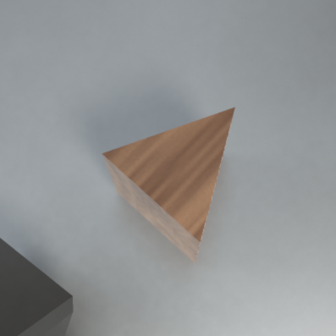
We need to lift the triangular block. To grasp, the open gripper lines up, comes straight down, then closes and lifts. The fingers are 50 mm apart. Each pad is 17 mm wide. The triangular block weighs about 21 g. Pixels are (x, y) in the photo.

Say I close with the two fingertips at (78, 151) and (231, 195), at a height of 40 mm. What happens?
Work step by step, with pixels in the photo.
Way in: clear.
The fingers overlap it by 4 mm from their tips.
Width at the pads: 35 mm
Once gripped, the pads press on it head-on.
Weight: about 21 g
Center of mass: (178, 185), 5 mm horizontally from the middle of where it's gripped
The pads can hold that.
Answer: It's held firmly, and lifts cleanly.
